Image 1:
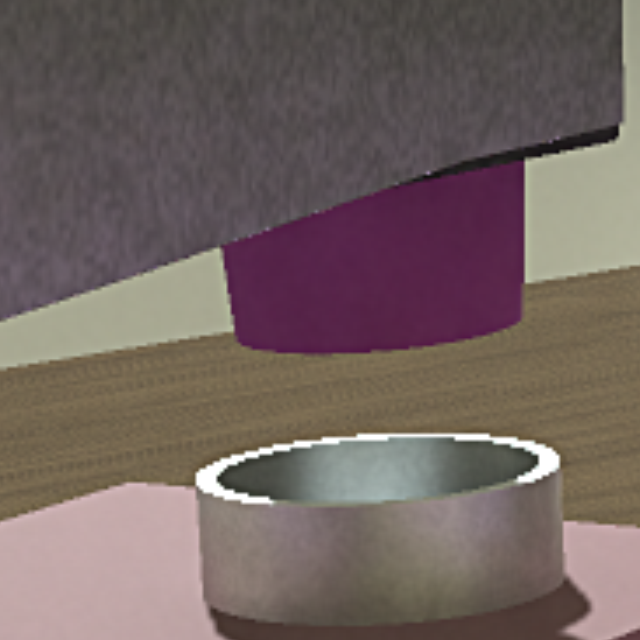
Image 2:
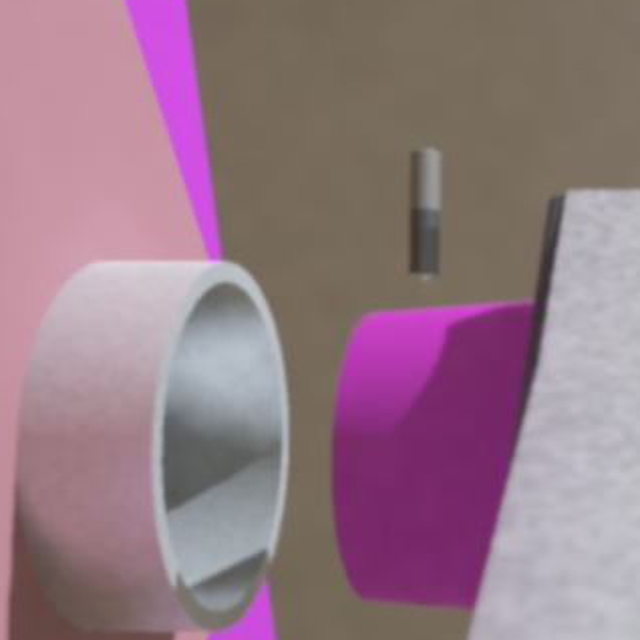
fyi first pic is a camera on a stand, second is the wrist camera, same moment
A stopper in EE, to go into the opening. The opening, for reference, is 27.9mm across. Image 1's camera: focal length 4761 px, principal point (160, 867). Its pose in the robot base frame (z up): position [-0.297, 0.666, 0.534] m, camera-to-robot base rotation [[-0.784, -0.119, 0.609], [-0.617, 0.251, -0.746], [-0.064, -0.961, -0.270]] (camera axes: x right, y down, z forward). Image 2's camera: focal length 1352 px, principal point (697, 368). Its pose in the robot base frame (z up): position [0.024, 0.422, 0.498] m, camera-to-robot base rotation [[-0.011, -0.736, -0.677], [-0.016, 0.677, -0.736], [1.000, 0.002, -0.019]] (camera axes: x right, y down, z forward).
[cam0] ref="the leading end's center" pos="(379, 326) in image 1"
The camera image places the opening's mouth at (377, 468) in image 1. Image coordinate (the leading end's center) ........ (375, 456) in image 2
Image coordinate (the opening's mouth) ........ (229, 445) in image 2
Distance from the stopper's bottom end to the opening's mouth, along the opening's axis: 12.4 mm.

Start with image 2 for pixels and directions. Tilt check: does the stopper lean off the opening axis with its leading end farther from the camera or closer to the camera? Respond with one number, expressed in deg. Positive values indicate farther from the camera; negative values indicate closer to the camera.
+1
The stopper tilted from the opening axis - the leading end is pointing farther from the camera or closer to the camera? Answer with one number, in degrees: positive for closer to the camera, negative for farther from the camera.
-1
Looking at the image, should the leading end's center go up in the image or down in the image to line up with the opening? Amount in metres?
0.001 m up
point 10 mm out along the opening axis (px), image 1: (371, 353)
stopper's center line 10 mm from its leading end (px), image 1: (370, 209)
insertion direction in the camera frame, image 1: [0.06, 0.96, 0.27]
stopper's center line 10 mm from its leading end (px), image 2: (491, 456)
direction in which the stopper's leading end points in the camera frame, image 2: [-1.00, 0.00, 0.04]
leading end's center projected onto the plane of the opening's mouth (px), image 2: (231, 455)
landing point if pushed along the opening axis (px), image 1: (386, 470)
